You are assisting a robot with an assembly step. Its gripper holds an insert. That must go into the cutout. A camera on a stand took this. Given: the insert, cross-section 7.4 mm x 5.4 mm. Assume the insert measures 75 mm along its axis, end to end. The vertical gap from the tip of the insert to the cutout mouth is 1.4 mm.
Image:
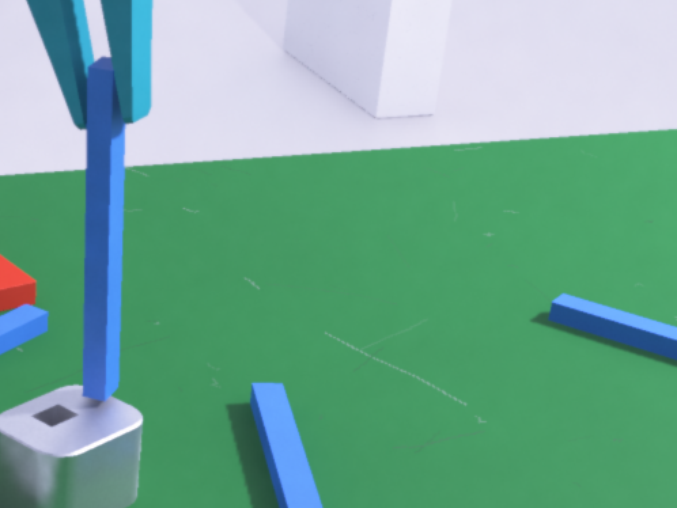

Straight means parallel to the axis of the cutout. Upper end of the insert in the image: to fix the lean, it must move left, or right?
right
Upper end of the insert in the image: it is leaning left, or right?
left
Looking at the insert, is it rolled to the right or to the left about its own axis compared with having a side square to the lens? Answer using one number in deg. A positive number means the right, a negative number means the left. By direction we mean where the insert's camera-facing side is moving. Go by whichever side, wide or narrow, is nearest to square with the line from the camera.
-23
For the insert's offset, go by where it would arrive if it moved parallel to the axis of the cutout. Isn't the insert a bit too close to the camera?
No
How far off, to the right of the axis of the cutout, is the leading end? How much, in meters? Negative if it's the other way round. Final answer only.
+0.0097
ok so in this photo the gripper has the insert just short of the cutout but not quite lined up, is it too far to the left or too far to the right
too far to the right
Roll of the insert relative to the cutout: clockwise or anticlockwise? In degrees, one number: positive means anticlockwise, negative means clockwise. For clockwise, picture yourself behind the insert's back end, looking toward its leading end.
+21
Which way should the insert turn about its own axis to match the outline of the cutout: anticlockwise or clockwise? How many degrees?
clockwise, 21°
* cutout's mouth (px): [55, 415]
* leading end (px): [100, 391]
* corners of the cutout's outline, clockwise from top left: [30, 416], [58, 404], [79, 414], [51, 427]
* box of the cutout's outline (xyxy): [30, 404, 79, 427]
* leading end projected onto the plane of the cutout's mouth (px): [100, 397]
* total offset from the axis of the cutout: 0.0136 m
